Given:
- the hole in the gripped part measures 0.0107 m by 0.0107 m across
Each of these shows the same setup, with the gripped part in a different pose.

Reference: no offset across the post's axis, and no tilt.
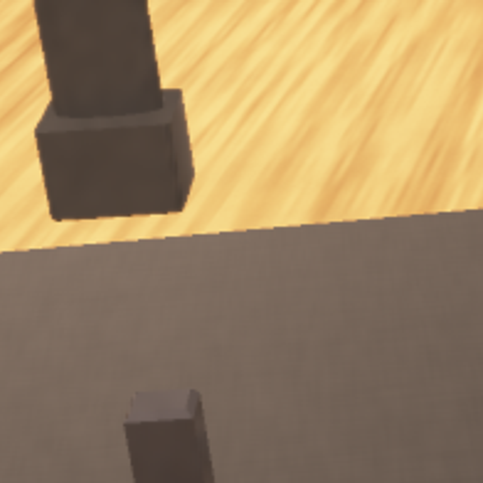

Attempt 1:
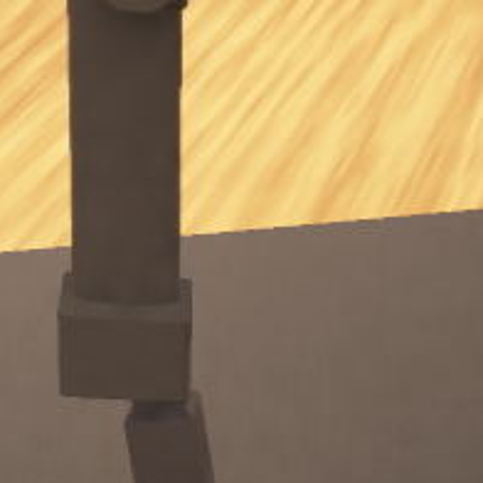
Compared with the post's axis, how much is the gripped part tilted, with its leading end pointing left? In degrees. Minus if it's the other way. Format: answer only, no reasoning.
9.5
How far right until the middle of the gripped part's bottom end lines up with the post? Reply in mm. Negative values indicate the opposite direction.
4.1

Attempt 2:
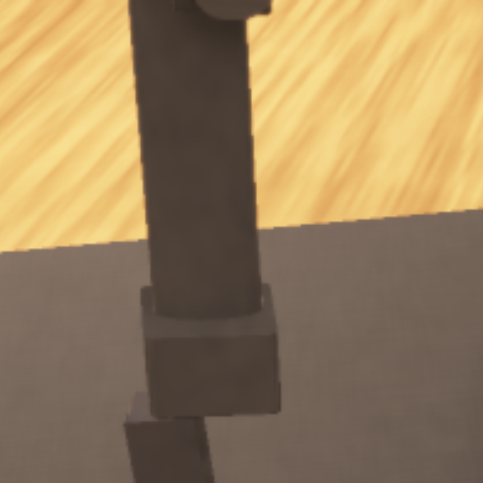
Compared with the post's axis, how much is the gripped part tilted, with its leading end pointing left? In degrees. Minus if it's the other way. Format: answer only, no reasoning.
4.9
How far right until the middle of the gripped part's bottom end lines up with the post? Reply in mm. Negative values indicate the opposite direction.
-7.5

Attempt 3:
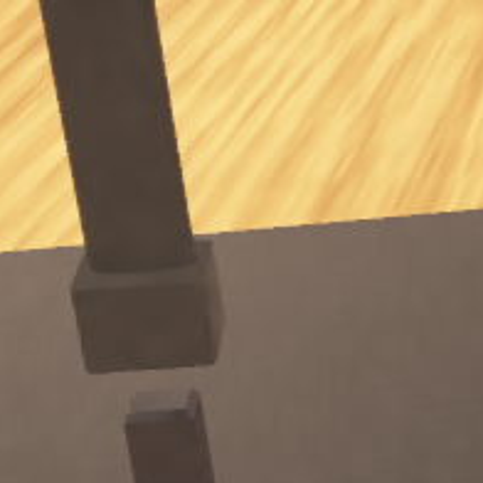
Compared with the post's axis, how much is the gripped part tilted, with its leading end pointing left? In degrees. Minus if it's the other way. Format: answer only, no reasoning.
0.0
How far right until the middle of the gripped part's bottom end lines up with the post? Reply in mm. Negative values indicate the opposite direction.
-0.8
